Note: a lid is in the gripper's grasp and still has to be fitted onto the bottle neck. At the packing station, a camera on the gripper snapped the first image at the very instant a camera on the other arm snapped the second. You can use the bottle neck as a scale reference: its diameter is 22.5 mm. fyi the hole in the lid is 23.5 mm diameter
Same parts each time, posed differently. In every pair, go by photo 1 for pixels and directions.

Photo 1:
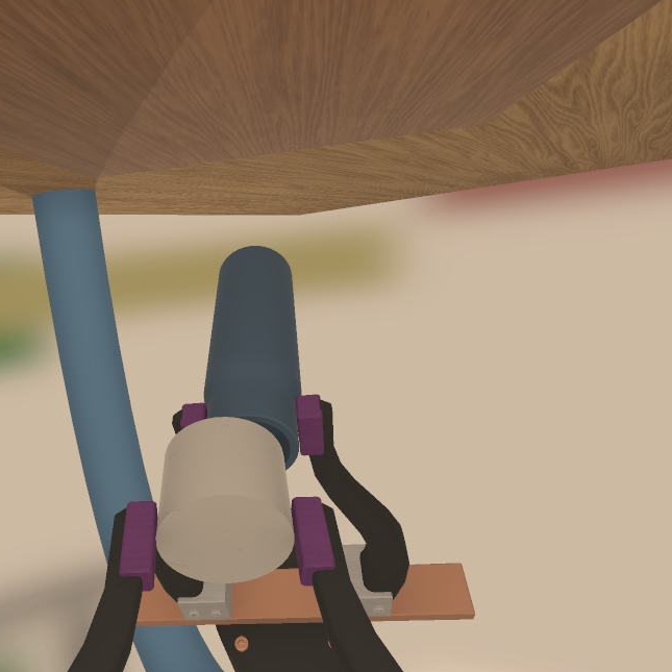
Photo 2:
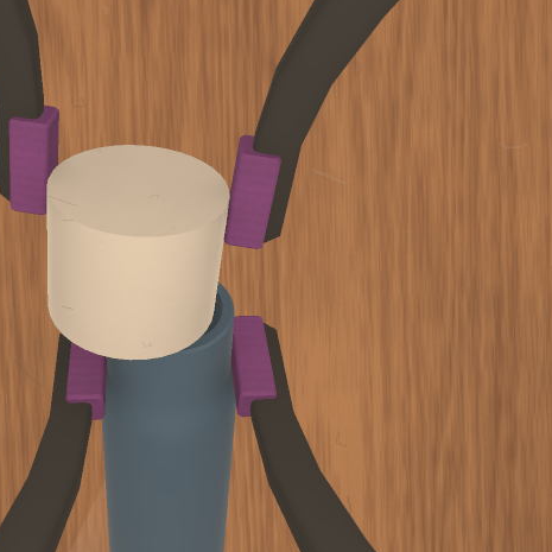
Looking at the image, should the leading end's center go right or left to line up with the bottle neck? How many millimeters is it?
6.2 mm right

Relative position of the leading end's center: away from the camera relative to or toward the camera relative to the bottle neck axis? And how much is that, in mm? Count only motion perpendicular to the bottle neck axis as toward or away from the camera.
2.2 mm away

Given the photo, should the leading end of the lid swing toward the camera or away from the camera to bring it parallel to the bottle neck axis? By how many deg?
2° toward

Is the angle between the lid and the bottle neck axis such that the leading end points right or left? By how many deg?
4° left

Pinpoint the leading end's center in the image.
(224, 461)

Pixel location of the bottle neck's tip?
(251, 449)

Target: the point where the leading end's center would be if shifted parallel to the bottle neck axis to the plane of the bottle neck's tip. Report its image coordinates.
(224, 454)

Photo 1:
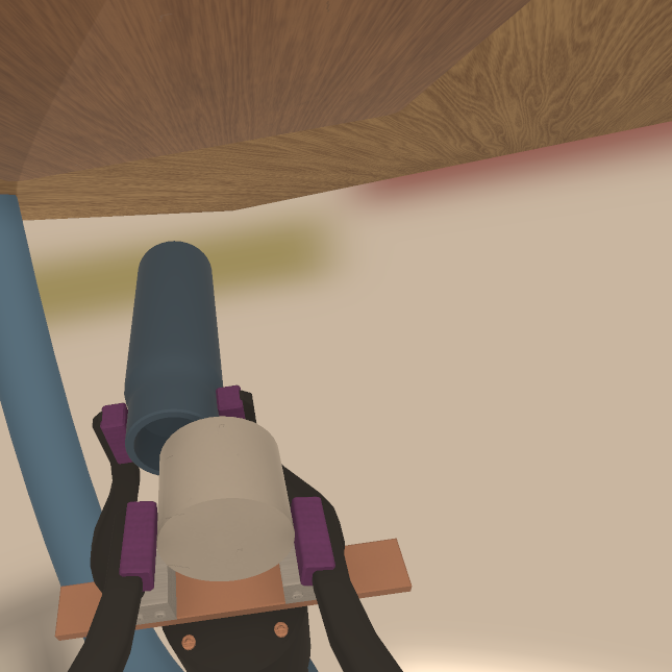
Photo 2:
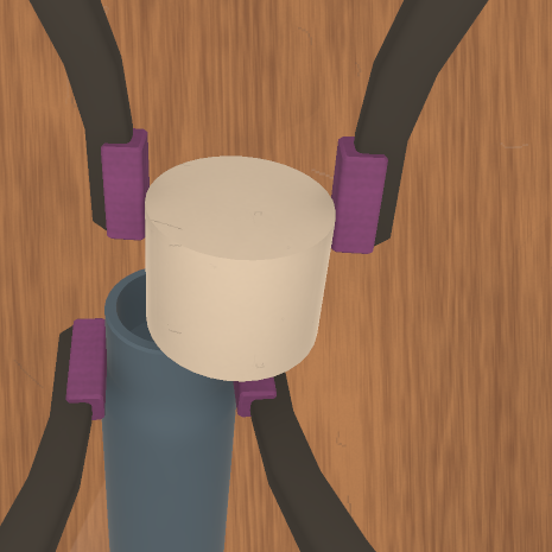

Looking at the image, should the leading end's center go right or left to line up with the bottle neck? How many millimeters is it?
10.6 mm left

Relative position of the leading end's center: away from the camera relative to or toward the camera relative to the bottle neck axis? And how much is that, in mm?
3.3 mm away

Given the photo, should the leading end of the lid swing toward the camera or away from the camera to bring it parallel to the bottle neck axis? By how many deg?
0°

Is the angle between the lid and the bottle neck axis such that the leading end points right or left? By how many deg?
0°

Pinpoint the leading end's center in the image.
(219, 459)

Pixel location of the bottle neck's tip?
(173, 446)

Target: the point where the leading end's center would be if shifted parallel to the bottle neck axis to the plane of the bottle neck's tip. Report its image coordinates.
(219, 453)

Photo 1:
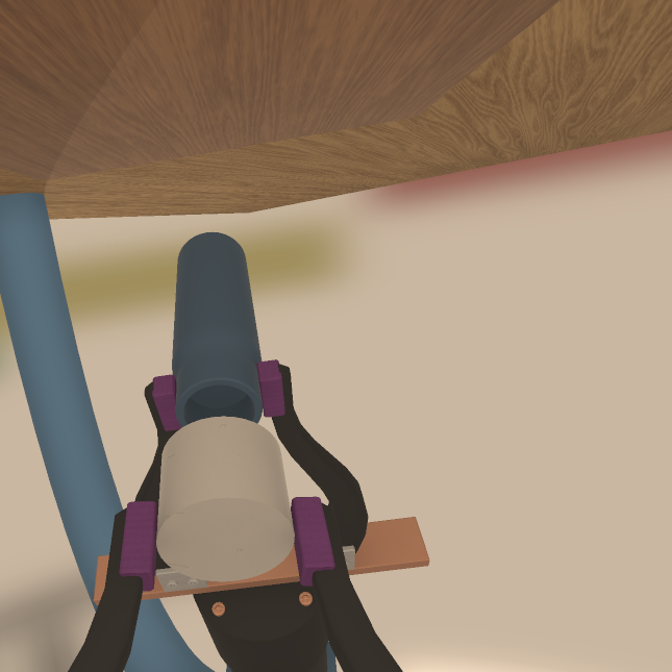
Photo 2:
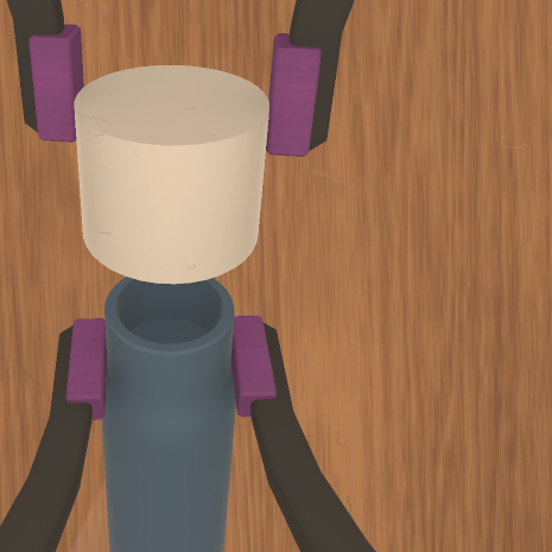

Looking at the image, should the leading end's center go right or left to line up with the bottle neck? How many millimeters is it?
0.0 mm

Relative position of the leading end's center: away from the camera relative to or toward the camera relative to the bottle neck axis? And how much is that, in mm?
0.0 mm

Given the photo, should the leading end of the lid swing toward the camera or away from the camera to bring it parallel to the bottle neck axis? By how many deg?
0°

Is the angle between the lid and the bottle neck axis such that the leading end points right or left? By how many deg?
0°

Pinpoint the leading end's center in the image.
(221, 459)

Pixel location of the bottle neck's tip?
(219, 412)

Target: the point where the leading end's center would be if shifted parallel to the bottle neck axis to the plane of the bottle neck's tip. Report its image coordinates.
(219, 412)

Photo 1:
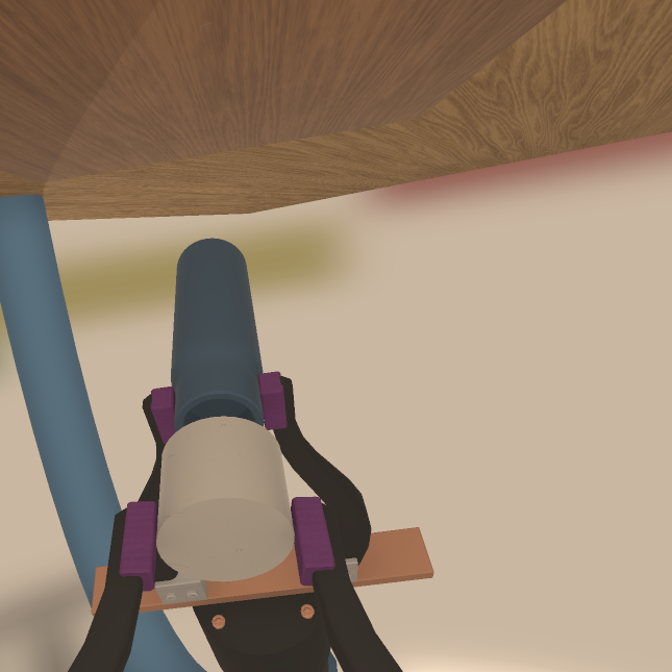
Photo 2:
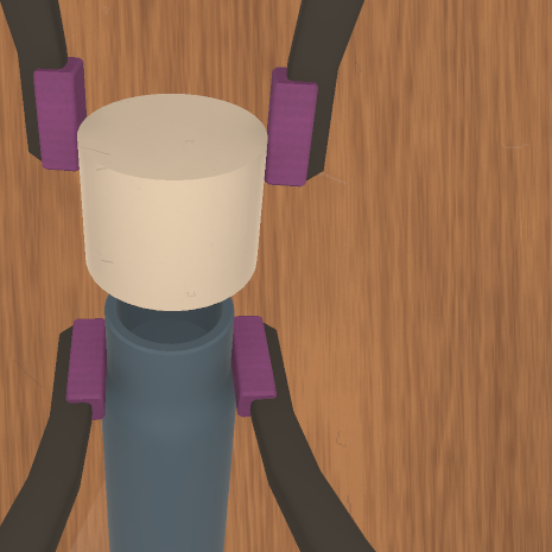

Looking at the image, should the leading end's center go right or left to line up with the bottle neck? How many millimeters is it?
0.2 mm left

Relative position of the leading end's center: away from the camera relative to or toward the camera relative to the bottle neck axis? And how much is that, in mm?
0.0 mm

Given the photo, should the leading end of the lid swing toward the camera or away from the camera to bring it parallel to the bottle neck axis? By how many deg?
0°

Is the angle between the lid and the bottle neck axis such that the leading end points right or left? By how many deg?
0°

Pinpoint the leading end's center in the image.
(221, 459)

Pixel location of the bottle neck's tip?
(219, 426)

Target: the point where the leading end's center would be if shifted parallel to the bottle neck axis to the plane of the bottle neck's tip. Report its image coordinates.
(220, 426)
